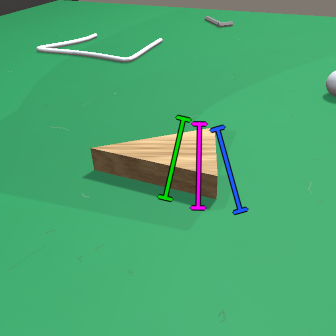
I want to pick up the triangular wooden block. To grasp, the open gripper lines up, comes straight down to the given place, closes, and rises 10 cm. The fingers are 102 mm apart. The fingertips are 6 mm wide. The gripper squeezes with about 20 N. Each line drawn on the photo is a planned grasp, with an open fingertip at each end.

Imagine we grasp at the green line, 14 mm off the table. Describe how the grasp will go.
It's held firmly, and lifts cleanly.
